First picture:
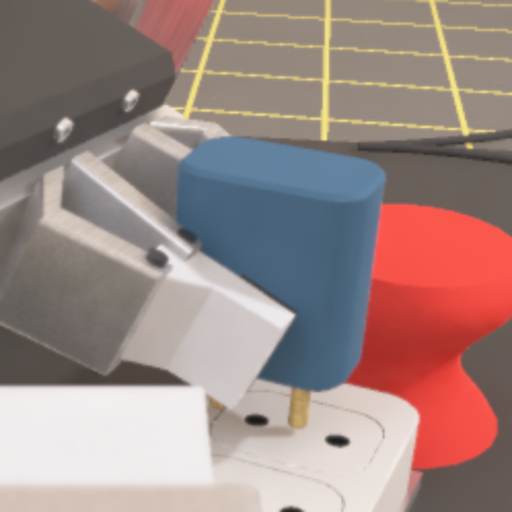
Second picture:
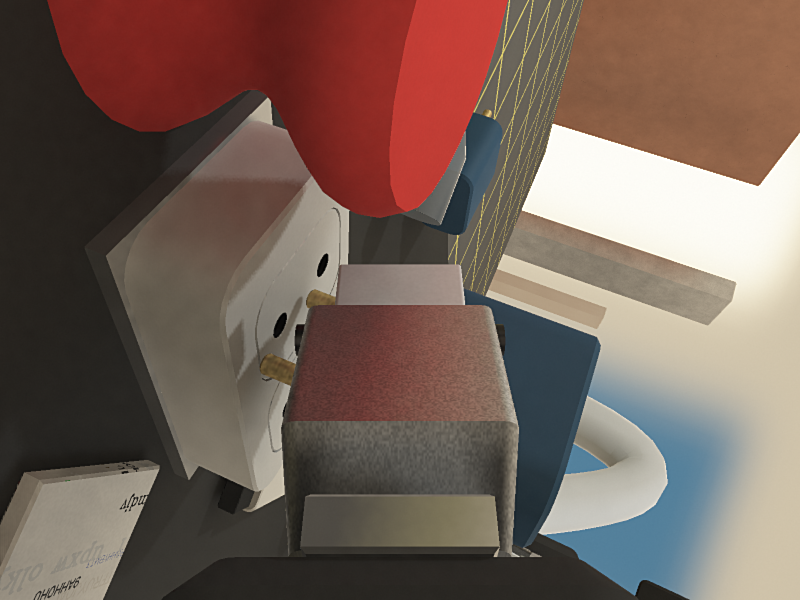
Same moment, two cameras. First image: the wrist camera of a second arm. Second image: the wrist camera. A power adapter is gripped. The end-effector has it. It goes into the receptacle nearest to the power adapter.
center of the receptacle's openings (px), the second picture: (302, 294)
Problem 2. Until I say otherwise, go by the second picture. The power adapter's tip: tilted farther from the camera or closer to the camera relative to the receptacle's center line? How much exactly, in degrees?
0°
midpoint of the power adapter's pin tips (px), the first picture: (257, 415)
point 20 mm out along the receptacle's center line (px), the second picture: (387, 326)
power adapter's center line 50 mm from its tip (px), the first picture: (277, 207)
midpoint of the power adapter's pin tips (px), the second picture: (287, 328)
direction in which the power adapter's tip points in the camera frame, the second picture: [-0.92, -0.35, 0.20]
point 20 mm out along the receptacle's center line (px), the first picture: (305, 351)
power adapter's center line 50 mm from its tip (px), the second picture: (517, 421)
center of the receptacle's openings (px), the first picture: (296, 430)
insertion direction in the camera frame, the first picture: [-0.03, 0.88, 0.48]
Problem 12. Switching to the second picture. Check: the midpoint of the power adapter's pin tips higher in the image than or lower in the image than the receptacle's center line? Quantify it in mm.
lower, 8.0 mm
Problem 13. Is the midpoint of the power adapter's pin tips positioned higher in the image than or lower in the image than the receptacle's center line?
lower
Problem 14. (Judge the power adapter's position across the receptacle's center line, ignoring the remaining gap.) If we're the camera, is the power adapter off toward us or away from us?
toward us
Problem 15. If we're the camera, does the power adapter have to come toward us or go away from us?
away from us
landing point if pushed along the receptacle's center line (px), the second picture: (280, 326)
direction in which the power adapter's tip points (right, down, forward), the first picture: [-0.03, 0.88, 0.48]
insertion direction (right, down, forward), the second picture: [-0.92, -0.35, 0.20]
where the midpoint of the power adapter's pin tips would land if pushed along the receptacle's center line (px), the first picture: (256, 421)
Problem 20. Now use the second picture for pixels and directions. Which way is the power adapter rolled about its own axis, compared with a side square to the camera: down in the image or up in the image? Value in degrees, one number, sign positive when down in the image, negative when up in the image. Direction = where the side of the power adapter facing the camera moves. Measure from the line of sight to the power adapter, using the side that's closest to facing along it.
-34
